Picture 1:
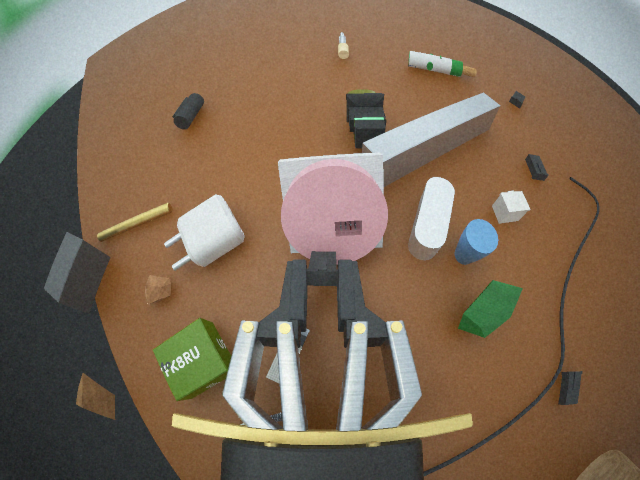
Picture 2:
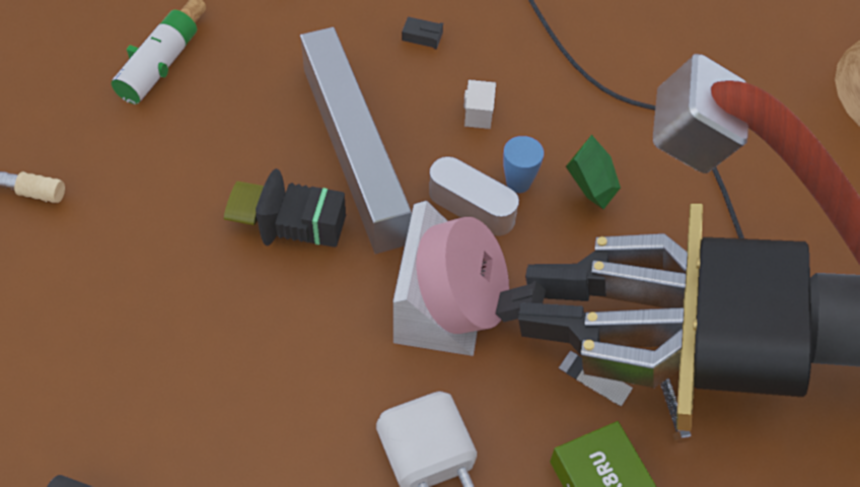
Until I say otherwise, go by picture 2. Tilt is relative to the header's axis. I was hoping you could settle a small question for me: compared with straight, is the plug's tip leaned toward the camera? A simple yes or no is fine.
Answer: No
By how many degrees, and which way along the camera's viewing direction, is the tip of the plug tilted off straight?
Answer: 5° away from the camera
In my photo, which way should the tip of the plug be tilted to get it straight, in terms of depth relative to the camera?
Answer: Toward the camera
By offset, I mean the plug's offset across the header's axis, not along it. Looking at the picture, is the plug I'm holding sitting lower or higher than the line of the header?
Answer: lower
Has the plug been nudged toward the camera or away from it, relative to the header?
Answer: Away from it
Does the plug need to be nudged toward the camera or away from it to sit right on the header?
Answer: Toward it
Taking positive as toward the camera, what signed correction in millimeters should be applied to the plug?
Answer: +4.3 mm
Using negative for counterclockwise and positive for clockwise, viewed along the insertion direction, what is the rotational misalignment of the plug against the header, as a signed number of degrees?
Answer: +5°
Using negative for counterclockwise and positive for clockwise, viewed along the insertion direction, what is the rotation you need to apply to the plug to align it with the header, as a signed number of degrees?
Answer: -5°
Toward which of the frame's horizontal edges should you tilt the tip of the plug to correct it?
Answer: Toward the top edge
